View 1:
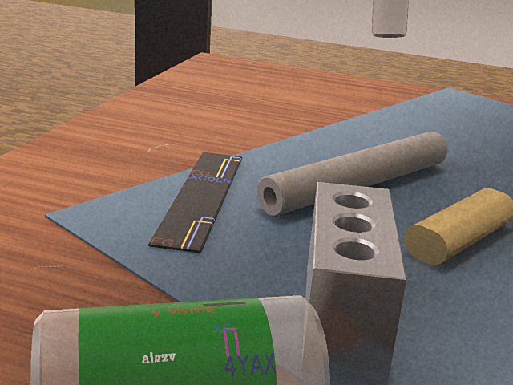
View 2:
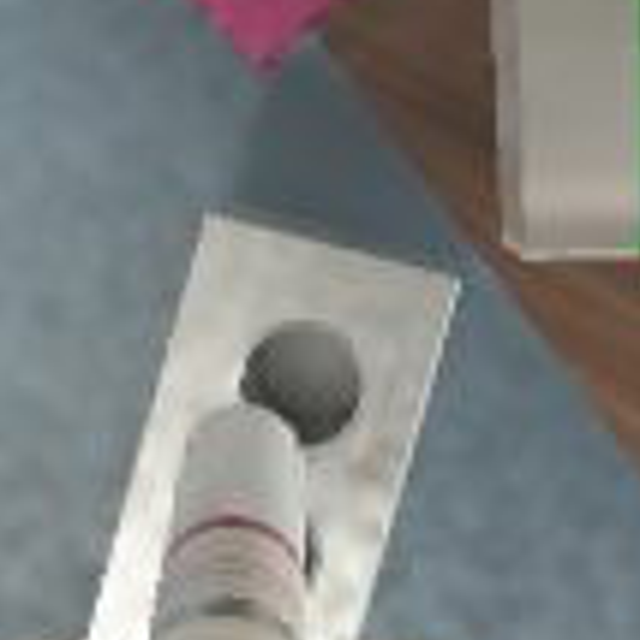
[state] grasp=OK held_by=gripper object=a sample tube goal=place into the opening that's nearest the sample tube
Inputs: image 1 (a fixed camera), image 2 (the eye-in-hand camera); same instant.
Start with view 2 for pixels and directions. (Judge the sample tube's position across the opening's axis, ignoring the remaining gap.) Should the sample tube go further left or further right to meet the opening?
right
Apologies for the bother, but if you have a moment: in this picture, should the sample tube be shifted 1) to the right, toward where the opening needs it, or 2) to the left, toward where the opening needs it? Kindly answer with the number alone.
1
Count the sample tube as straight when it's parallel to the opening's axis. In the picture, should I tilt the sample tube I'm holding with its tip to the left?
No
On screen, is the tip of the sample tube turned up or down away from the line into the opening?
up
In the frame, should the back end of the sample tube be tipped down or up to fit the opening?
up
